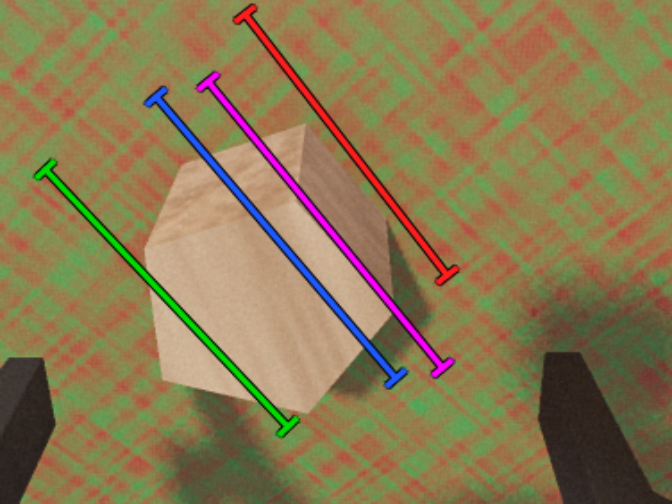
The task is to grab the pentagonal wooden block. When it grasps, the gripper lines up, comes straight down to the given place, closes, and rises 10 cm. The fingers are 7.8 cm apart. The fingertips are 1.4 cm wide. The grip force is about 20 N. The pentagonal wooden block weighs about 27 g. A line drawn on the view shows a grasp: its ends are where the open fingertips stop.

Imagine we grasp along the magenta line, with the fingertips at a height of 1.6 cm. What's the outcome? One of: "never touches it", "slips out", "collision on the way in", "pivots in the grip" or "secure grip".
secure grip
